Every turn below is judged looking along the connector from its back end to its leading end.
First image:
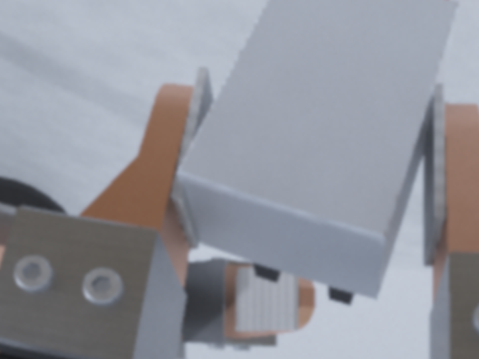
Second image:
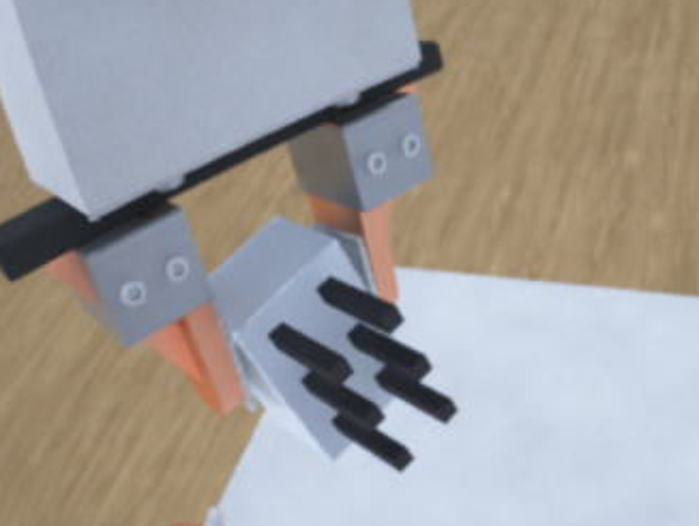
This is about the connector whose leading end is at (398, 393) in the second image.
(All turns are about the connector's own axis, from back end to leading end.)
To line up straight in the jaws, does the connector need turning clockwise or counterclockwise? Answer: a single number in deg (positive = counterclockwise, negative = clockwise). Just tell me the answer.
14

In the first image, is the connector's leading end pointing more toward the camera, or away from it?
away
